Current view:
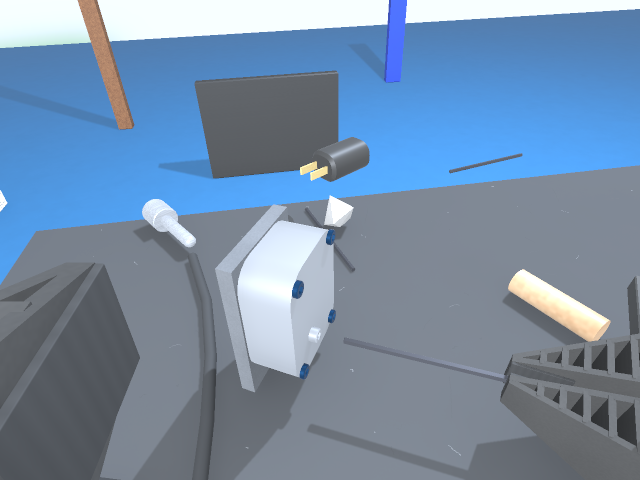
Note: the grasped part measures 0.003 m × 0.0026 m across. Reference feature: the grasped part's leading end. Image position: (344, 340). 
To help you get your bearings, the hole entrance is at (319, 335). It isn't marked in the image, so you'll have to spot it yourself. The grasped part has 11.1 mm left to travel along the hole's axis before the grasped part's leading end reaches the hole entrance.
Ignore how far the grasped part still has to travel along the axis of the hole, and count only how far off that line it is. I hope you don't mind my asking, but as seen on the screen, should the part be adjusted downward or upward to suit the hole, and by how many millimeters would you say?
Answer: Downward, 1 mm
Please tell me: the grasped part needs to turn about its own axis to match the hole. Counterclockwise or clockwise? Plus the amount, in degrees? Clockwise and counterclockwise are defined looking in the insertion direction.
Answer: Hard to tell from this view: probably between 49° clockwise and 14° counterclockwise. A closer look or another angle would help.
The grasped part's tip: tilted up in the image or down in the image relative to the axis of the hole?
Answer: down
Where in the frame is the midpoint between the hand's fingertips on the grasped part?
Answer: (506, 377)
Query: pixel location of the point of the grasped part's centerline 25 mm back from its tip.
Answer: (404, 354)
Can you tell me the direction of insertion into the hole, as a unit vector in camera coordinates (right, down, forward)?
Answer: [-0.93, -0.20, 0.31]
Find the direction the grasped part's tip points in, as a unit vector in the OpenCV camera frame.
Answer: [-0.95, -0.17, 0.27]
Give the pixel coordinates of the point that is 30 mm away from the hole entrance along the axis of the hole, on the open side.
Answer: (388, 355)
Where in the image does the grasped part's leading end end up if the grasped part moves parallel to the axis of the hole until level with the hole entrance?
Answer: (319, 333)
